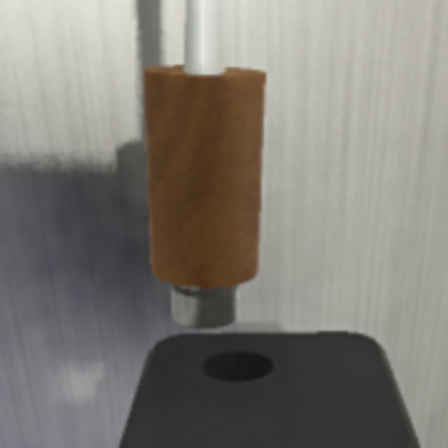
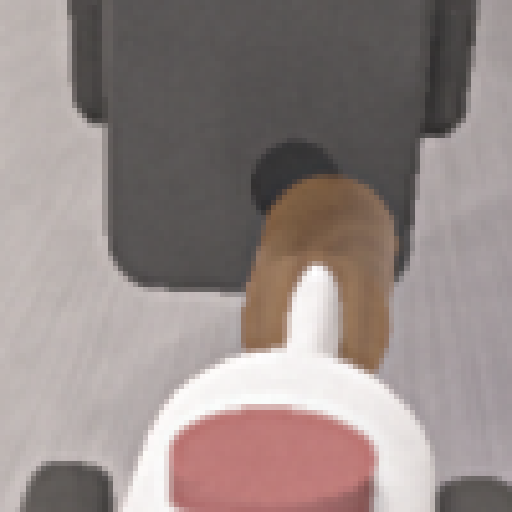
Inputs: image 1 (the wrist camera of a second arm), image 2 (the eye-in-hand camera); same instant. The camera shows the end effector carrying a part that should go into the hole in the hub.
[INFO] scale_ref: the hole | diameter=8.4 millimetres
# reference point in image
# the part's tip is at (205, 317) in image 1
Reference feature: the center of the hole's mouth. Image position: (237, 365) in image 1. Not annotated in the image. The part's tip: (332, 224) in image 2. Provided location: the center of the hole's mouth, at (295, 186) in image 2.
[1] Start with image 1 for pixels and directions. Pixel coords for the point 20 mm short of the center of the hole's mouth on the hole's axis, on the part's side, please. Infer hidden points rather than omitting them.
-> (232, 178)

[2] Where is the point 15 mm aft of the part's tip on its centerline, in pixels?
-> (204, 173)

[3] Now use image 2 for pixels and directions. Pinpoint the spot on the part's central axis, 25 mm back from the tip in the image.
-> (313, 334)

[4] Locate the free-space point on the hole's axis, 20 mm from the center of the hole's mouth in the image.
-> (288, 263)

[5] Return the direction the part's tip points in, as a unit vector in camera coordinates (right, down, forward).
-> [0.13, -0.52, 0.84]

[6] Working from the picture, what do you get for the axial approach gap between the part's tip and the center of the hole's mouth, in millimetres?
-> 5.2 mm

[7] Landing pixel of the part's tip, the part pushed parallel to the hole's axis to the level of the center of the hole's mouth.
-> (332, 205)

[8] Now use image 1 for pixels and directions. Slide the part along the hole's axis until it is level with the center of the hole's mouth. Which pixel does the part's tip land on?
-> (207, 360)

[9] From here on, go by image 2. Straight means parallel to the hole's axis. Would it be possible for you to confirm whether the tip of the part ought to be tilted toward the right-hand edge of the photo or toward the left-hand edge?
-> It ought to be tilted toward the left-hand edge.

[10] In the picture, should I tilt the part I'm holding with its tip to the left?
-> Yes

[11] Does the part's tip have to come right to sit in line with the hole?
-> no

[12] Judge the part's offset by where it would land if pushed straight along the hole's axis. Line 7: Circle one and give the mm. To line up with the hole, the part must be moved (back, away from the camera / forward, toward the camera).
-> Forward, toward the camera, 1.7 mm
